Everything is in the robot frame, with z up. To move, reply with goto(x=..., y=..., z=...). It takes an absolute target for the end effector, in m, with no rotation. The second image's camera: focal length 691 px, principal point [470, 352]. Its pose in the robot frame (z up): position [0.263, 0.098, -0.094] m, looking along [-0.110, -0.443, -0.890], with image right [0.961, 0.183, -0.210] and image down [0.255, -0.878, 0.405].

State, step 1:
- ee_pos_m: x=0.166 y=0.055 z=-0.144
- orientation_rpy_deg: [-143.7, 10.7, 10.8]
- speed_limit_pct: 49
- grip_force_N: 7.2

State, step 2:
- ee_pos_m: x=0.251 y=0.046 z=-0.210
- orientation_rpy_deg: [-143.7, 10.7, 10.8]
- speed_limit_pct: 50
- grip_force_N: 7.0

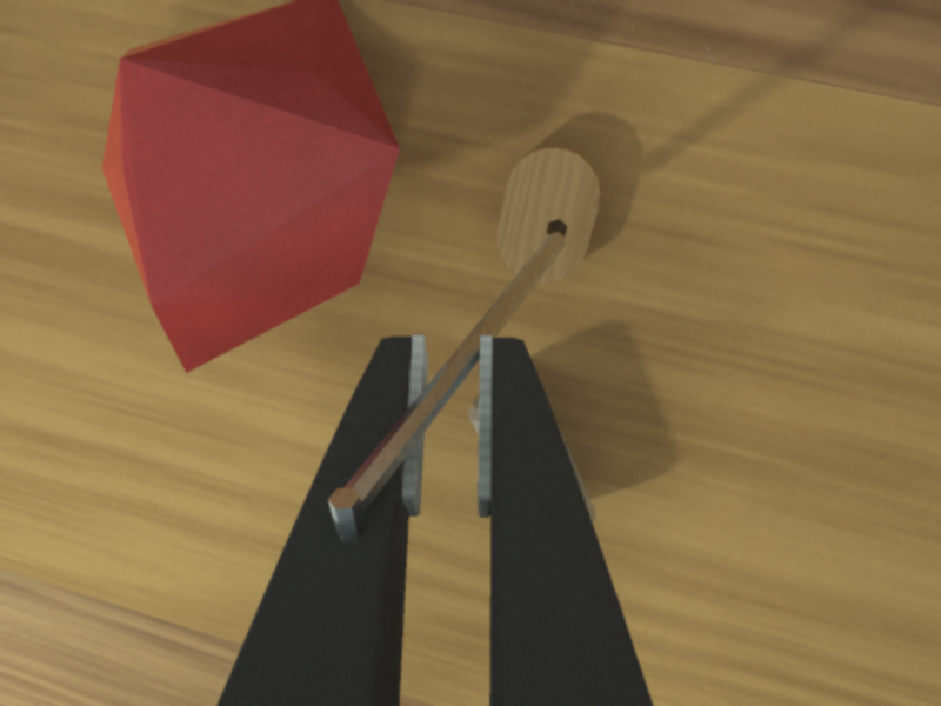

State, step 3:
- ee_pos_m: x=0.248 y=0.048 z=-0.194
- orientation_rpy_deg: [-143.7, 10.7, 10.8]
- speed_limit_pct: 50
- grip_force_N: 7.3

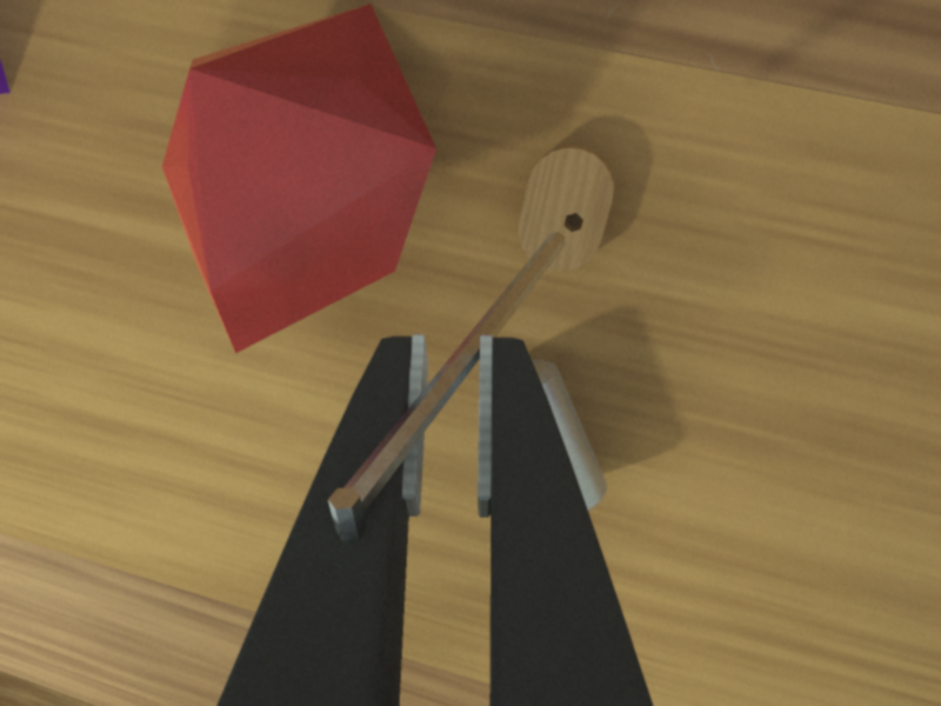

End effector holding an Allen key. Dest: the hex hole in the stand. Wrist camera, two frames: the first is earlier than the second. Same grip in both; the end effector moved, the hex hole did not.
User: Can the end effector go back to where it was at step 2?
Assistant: goto(x=0.251, y=0.046, z=-0.210)

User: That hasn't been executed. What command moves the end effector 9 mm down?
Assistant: goto(x=0.248, y=0.048, z=-0.203)
